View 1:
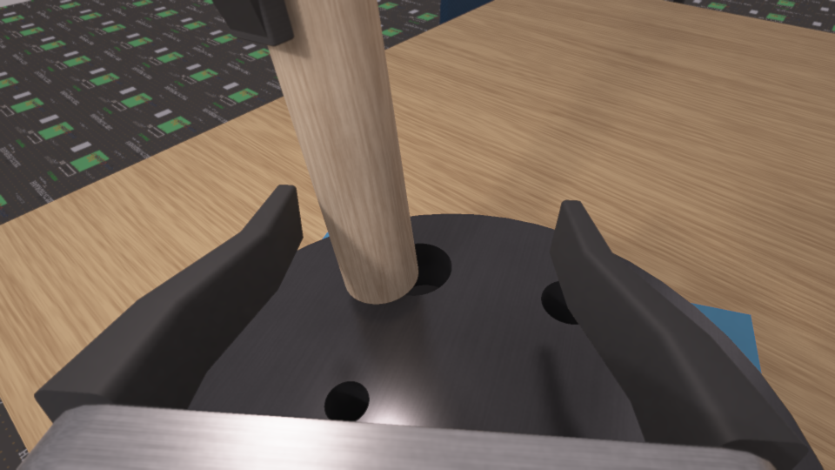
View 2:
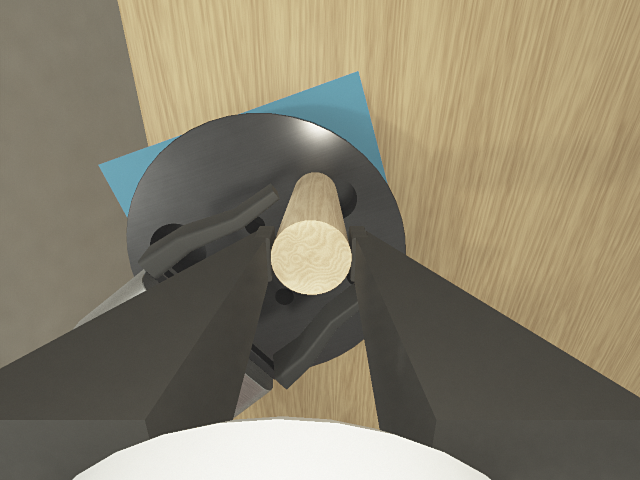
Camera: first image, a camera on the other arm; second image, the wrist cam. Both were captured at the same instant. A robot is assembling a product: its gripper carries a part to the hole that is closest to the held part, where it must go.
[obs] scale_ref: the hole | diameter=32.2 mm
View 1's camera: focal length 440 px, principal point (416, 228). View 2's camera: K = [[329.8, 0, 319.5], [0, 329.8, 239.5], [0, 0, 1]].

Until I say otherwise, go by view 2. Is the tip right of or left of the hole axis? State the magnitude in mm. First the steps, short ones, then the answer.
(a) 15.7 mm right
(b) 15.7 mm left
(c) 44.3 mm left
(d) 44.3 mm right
Tip at (315, 194), hole at (336, 199)
Gap along the axis ≈ 6.4 mm
Pushed straight in, it lands at (315, 192)
Its miss has a component of 20.7 px left
Scale that way ≈ 1.32 px/mm
Offset = 20.7 / 1.32 = 15.7 mm
Final answer: b

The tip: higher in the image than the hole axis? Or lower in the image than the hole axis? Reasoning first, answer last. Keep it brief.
Tip at (315, 194), hole at (336, 199)
Gap along the axis ≈ 6.4 mm
Pushed straight in, it lands at (315, 192)
Its miss has a component of 7.4 px up in the image
Scale that way ≈ 1.3 px/mm
Offset = 7.4 / 1.3 = 5.7 mm
Final answer: Higher
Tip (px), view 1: (381, 274)
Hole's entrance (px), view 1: (416, 267)
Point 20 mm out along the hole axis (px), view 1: (411, 235)
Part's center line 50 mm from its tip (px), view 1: (359, 179)
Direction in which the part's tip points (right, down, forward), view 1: [0.11, 0.74, 0.66]
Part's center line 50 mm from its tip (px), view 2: (314, 211)
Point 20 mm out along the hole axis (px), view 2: (337, 206)
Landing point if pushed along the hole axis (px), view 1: (383, 284)
